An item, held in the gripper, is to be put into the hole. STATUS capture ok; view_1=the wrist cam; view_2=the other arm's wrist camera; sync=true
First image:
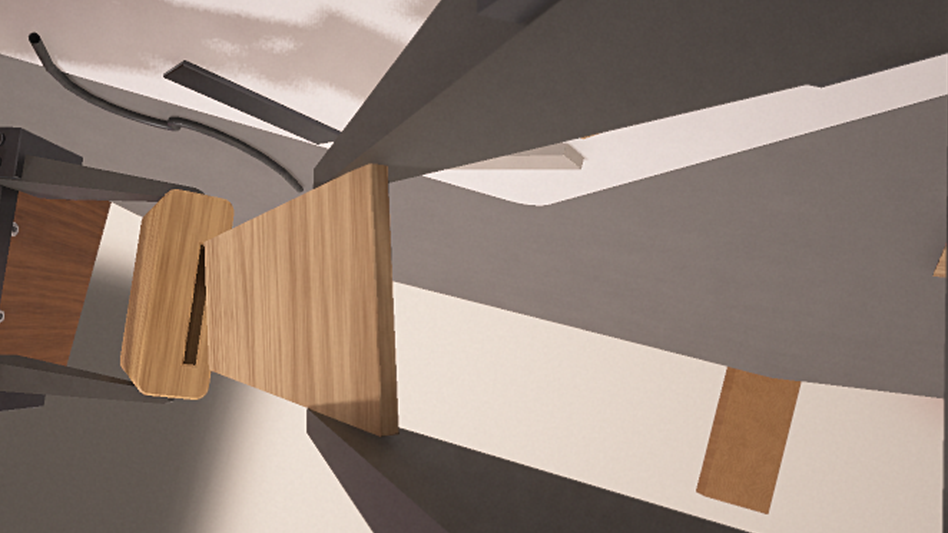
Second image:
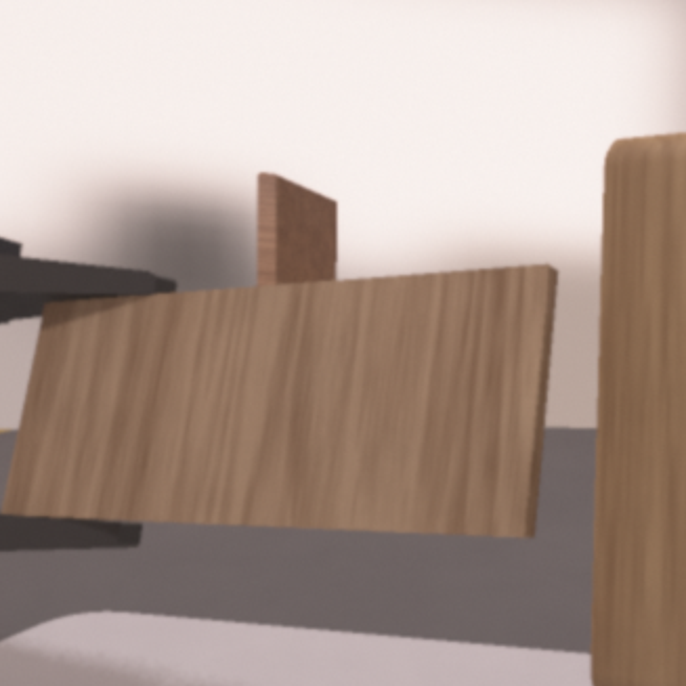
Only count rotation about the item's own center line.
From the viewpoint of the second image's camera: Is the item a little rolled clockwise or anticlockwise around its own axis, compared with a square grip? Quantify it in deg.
clockwise, 4 deg
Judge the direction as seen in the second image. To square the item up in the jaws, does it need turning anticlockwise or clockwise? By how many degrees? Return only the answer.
anticlockwise, 4 deg
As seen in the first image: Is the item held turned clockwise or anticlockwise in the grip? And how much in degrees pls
anticlockwise, 4 deg
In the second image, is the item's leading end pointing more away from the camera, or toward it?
toward
